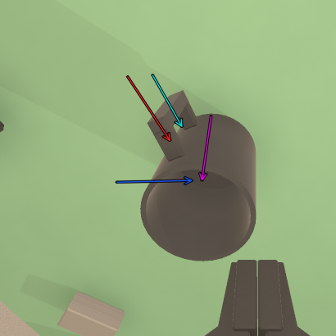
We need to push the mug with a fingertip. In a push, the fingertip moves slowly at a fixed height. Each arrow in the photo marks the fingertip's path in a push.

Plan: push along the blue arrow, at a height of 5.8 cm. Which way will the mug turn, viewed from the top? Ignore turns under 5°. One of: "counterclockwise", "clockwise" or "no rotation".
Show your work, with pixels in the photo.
The push goes from (116, 182) to (191, 180).
In the photo, it goes mostly right.
The center of mass is at (204, 169). Projected to the push's height, it's at (201, 180).
The push's line passes through the center of mass.
Pushing right, through the center of mass, slides it with almost no turn.
Answer: no rotation
